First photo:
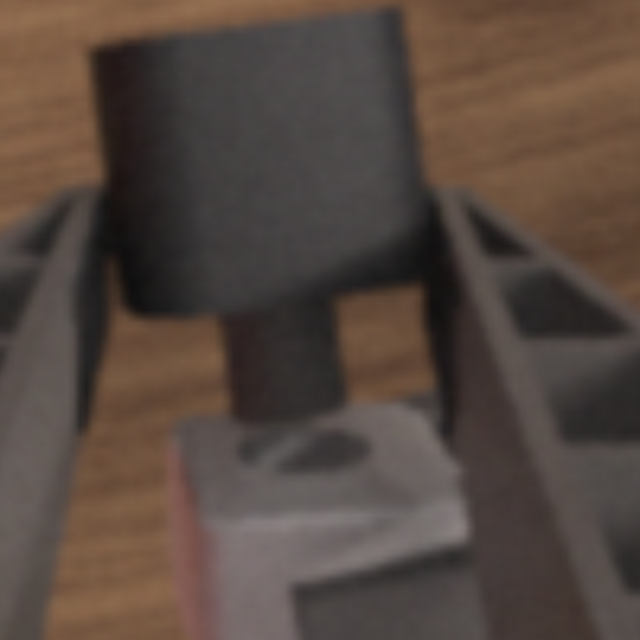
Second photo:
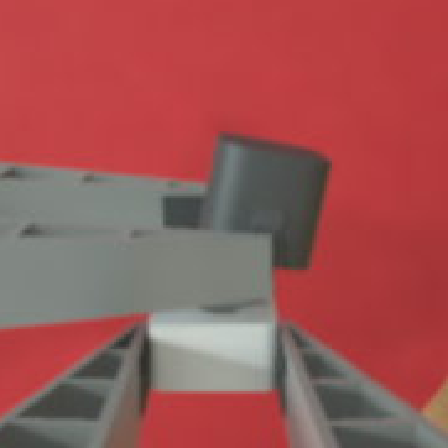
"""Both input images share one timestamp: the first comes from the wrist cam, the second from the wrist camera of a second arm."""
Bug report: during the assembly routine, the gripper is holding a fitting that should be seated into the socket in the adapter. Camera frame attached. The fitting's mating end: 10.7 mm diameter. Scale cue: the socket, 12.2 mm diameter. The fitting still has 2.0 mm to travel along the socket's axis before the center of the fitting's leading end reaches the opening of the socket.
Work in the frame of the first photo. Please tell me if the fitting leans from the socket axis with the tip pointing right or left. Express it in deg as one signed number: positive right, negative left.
6

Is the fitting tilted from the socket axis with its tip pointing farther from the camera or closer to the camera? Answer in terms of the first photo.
Closer

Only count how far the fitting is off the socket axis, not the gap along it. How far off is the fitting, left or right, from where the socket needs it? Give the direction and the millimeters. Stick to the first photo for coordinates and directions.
1.2 mm left

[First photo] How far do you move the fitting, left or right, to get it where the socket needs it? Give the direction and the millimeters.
1.2 mm right

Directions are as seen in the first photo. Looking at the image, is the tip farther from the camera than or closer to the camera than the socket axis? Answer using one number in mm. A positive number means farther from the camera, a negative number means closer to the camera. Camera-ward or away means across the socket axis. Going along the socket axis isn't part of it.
4.2
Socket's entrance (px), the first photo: (304, 449)
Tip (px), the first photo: (290, 413)
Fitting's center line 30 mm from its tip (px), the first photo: (247, 82)
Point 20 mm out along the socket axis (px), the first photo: (299, 229)
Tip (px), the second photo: (241, 295)
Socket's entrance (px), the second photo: (222, 304)
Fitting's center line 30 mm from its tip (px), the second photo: (268, 167)
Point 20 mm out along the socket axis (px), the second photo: (223, 220)
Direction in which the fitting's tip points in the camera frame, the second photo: [-0.19, 0.96, 0.20]
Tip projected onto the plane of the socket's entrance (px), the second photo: (241, 303)
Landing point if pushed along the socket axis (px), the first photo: (291, 433)

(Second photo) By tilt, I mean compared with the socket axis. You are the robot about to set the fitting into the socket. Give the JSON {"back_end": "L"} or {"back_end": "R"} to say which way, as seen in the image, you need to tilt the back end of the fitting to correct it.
{"back_end": "L"}
